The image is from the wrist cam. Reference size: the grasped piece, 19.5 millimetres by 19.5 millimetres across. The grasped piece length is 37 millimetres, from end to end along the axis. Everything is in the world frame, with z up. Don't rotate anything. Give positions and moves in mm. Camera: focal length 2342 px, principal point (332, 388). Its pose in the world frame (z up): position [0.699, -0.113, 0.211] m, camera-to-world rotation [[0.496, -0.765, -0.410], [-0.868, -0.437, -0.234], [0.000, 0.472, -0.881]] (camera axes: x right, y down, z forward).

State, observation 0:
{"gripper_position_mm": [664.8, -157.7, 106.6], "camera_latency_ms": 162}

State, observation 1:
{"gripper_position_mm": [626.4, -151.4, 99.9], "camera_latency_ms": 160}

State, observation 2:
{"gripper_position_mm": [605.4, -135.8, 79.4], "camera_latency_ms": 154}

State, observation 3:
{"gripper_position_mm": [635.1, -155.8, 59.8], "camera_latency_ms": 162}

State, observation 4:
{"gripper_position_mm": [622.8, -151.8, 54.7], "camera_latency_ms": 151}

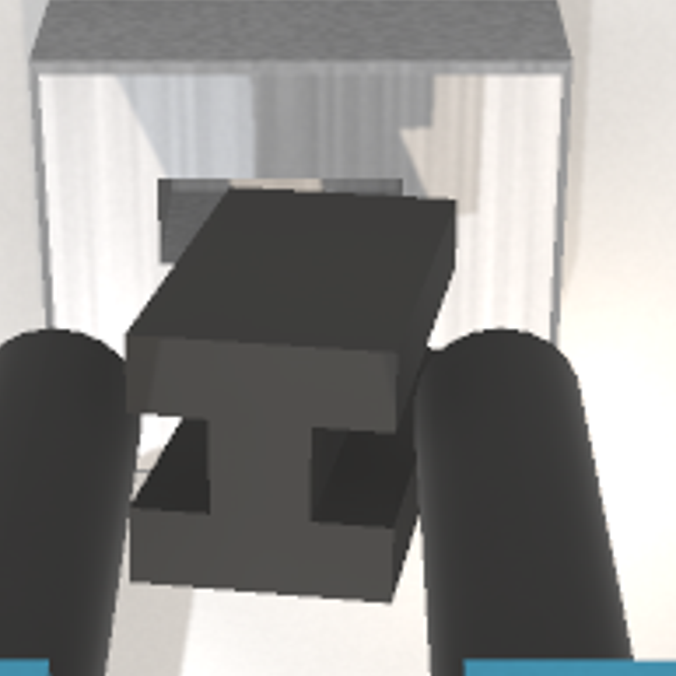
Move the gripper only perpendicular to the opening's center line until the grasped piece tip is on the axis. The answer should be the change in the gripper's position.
[-6.6, 2.6, 0.0]
